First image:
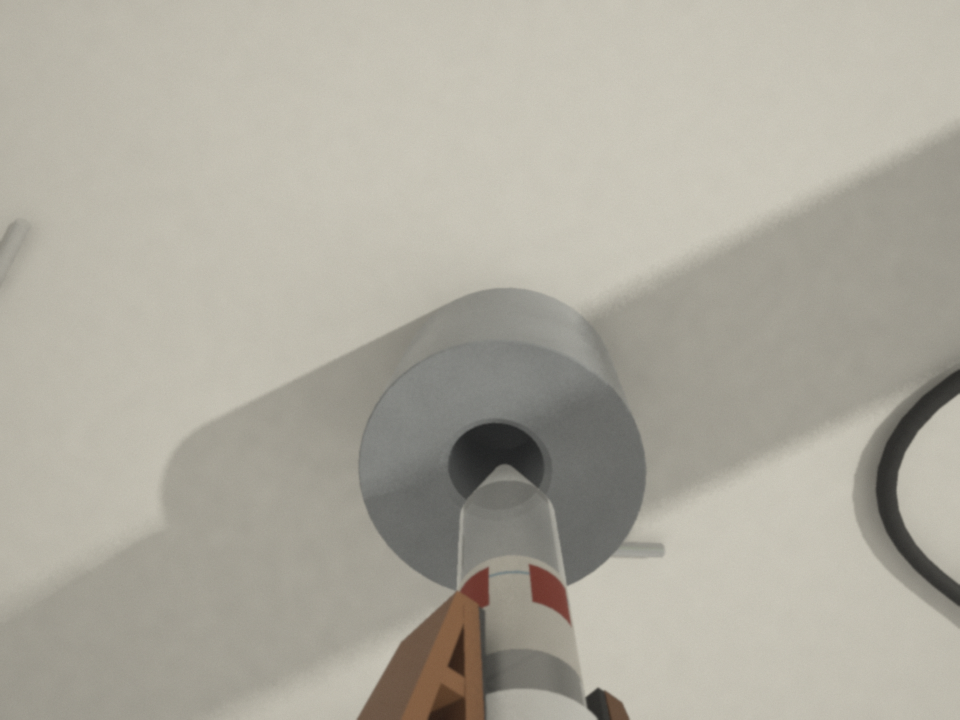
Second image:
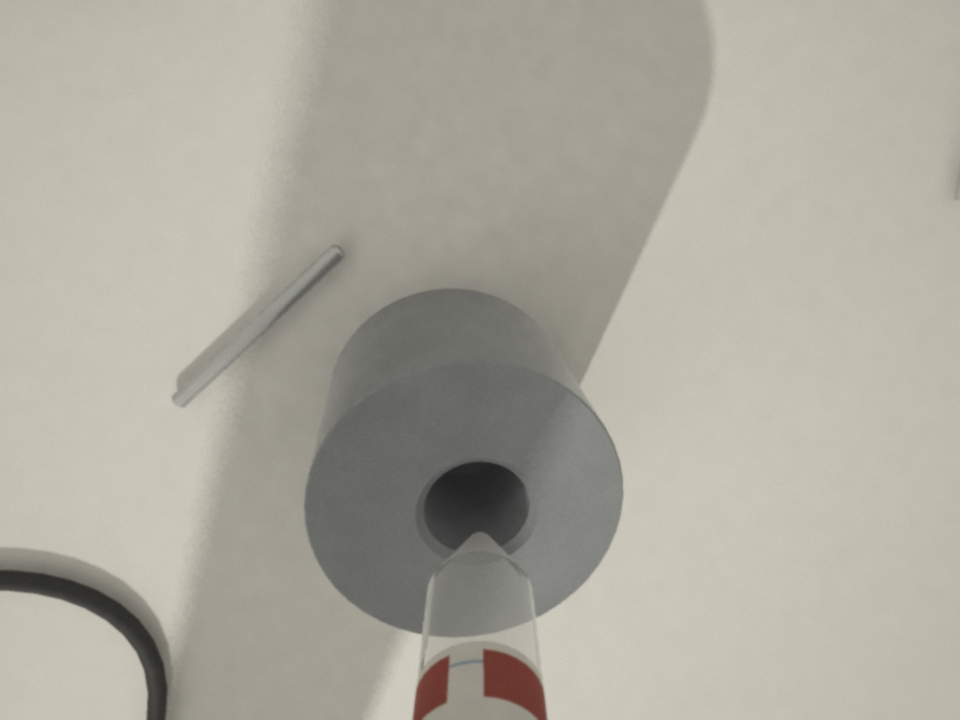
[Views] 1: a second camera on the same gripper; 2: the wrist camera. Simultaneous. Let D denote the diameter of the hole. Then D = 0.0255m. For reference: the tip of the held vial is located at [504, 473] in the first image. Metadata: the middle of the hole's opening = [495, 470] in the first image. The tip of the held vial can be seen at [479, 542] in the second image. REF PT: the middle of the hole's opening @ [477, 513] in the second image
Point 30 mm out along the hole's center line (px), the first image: [490, 533]
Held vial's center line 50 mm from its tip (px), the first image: [513, 621]
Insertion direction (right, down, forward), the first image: [0.06, -0.31, 0.95]
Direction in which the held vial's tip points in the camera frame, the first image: [0.00, -0.40, 0.92]
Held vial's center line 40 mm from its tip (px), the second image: [479, 672]
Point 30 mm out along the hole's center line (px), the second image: [494, 598]
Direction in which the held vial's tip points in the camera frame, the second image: [0.00, -0.32, 0.95]
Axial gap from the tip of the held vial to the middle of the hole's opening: 6.4 mm
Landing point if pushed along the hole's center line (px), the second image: [476, 526]
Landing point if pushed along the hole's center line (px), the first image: [505, 462]

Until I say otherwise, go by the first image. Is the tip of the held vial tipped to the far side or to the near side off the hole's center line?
Near side

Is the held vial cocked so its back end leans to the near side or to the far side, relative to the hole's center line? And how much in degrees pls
Far side, 5°

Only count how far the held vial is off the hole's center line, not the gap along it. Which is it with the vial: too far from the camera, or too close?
Too close to the camera, 2.7 mm.

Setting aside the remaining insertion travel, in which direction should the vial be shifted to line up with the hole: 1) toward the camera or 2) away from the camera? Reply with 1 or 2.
2

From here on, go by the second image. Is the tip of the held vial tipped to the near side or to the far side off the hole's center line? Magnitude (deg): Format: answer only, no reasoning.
Far side, 3°

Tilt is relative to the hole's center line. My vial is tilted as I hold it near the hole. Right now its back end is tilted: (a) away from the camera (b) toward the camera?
b
